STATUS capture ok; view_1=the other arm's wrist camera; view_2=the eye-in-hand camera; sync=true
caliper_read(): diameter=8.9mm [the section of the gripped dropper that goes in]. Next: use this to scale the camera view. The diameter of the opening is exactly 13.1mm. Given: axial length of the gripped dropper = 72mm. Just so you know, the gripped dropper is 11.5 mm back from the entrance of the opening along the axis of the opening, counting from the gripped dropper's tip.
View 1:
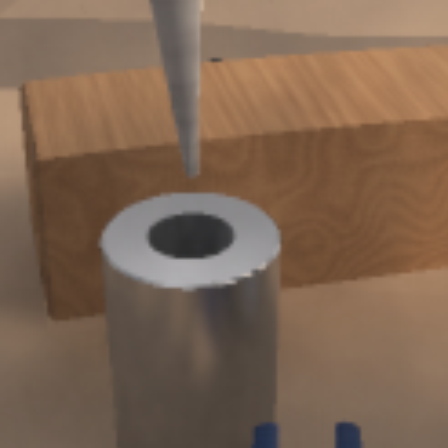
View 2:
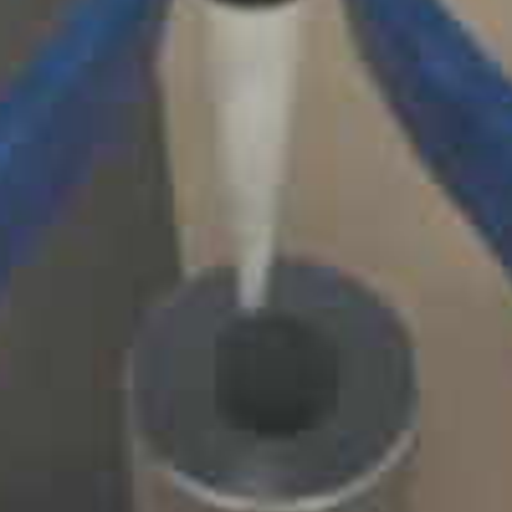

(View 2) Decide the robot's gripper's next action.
Tilt the gripped dropper's top 4.7° to the near side, pivoting on its tip. Move the gripped dropper 1.9 mm right. Then guide it straight in.
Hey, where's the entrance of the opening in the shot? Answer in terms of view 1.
[190, 235]
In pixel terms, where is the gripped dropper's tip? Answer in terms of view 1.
[191, 174]
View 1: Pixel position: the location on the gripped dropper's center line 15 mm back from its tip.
[182, 76]
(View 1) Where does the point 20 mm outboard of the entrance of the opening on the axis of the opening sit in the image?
[189, 114]
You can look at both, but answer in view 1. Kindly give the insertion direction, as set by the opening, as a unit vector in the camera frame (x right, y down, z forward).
[-0.05, 0.78, 0.62]
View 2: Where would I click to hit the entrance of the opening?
[274, 374]
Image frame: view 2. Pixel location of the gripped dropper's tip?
[252, 301]
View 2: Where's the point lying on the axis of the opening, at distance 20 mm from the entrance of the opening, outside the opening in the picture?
[274, 230]
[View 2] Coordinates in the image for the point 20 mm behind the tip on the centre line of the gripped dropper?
[253, 131]
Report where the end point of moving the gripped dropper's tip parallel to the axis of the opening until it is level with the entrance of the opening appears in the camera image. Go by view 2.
[253, 381]
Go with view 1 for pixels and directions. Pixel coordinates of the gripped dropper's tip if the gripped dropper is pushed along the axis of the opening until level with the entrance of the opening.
[192, 242]
